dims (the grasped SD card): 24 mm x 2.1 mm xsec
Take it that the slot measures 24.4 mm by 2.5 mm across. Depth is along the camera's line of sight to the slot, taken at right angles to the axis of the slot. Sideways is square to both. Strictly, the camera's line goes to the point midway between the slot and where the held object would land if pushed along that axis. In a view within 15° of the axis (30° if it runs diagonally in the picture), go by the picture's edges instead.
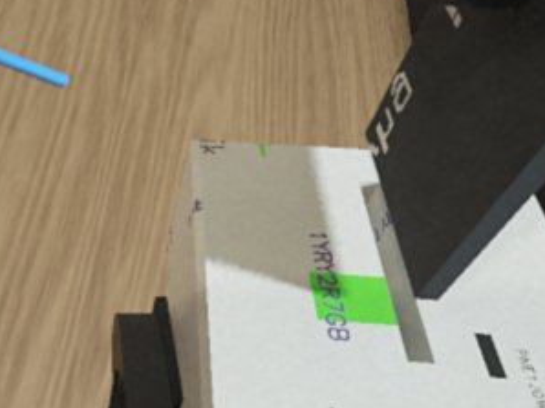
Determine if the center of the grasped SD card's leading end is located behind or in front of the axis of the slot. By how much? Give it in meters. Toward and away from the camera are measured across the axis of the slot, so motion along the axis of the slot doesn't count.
0.004 m behind

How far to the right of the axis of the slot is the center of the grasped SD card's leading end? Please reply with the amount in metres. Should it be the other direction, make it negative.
-0.003

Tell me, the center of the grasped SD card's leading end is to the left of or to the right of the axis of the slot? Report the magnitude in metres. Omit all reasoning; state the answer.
0.003 m left
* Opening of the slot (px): (392, 261)
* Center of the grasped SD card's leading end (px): (396, 209)
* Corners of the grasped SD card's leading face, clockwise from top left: (363, 134), (382, 135), (437, 302), (413, 300)
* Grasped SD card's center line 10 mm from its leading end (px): (452, 123)
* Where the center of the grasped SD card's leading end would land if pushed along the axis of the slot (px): (383, 228)
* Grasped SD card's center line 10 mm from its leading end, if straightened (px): (452, 123)
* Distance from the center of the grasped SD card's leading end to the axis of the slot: 0.005 m
